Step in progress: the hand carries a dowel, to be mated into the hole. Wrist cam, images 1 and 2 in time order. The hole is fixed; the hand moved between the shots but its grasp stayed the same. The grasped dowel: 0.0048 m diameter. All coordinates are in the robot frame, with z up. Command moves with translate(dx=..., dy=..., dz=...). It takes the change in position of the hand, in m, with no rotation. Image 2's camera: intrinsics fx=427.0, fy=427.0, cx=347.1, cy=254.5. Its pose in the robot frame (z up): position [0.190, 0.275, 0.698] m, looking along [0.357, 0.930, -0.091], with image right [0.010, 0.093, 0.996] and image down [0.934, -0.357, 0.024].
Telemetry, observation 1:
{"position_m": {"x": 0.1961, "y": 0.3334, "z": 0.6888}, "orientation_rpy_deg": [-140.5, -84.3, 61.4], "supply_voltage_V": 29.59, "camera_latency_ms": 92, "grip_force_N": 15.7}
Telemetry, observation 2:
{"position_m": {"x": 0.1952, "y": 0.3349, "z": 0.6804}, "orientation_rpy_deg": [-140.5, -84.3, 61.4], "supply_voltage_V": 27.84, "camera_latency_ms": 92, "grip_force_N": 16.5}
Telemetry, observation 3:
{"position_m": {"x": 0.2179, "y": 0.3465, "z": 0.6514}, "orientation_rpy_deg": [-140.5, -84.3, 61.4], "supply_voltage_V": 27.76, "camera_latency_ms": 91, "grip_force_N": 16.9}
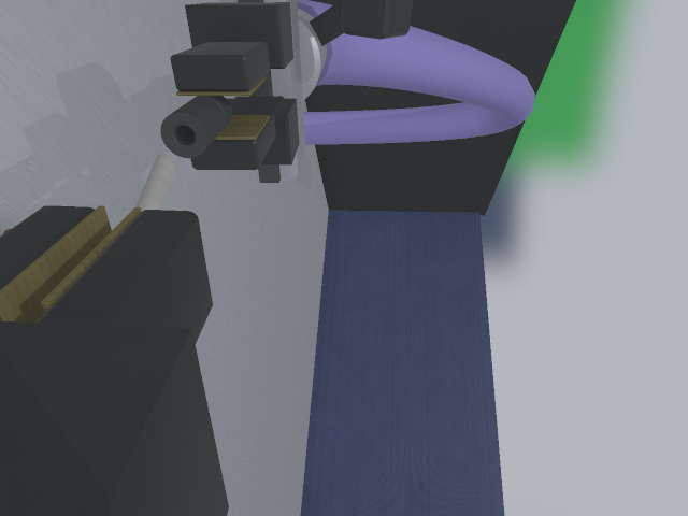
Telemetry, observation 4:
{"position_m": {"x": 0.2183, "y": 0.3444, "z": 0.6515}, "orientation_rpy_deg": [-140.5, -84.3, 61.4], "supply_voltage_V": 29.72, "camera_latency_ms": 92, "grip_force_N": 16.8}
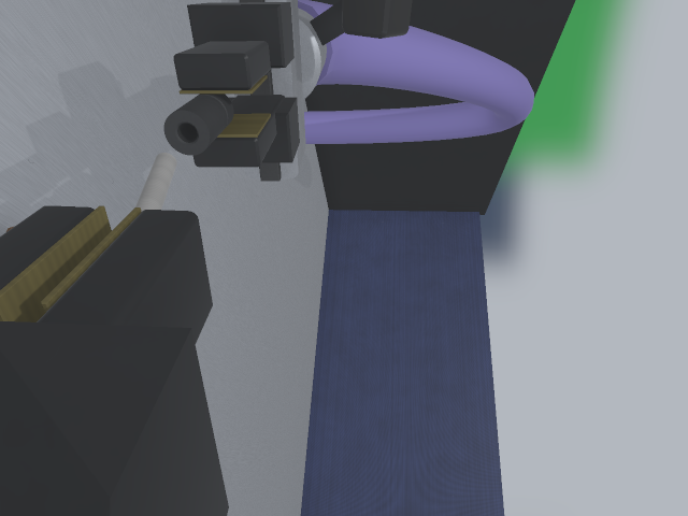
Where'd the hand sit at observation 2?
{"x": 0.1952, "y": 0.3349, "z": 0.6804}

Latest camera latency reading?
92 ms
